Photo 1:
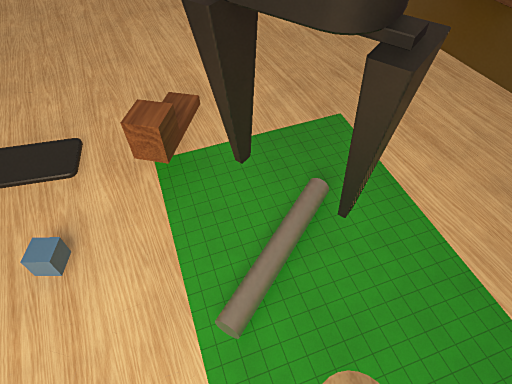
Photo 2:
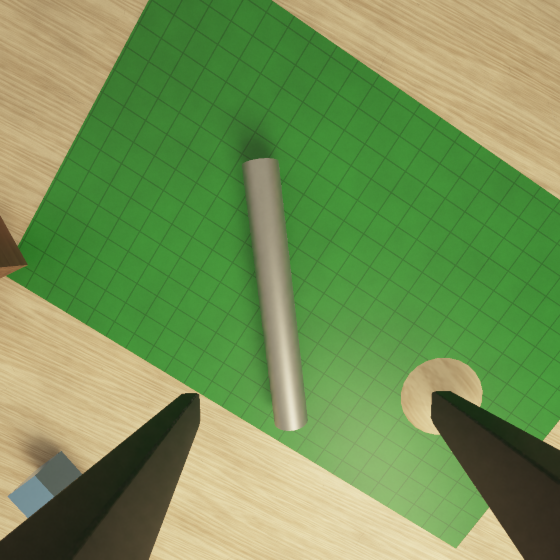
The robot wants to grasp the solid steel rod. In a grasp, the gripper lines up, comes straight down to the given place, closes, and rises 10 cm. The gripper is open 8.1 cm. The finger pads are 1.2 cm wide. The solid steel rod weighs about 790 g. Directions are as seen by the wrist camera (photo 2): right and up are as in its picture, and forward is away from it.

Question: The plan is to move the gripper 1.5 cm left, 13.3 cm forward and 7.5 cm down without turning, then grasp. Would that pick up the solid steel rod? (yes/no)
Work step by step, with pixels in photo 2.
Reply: Open fingertips: [223, 436] and [329, 435]
Their height above the table: 1.6 cm
Way in: clear.
Between the pads: nothing. They close 0.3 cm to the side of it.
Answer: no

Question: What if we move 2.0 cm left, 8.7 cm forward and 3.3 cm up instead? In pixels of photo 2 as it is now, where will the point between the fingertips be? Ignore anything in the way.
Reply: [267, 297]

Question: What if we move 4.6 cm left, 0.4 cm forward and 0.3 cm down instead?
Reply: [187, 409]

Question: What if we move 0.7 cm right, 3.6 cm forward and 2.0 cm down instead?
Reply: [322, 419]

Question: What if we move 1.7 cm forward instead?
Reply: [310, 389]

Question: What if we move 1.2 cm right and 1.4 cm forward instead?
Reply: [341, 392]

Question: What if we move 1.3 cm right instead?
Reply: [353, 406]

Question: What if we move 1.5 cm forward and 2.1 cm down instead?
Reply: [310, 443]

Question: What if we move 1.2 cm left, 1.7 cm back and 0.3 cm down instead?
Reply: [282, 437]
